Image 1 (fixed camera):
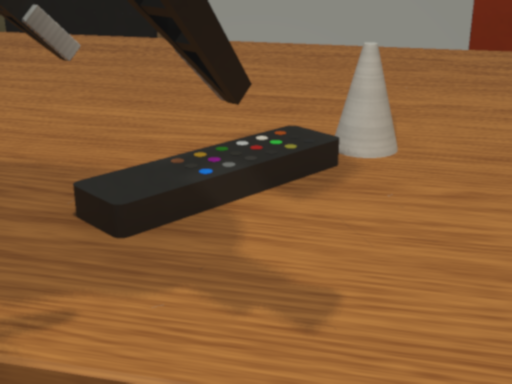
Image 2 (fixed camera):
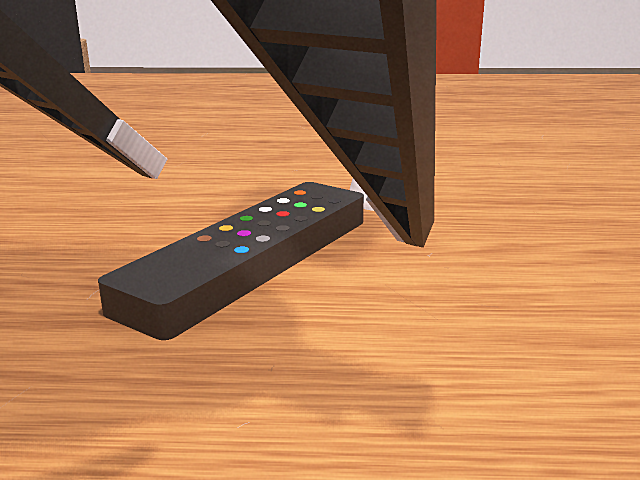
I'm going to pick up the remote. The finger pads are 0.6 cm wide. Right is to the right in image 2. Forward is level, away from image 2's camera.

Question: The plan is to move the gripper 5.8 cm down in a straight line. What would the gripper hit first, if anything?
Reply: Nothing
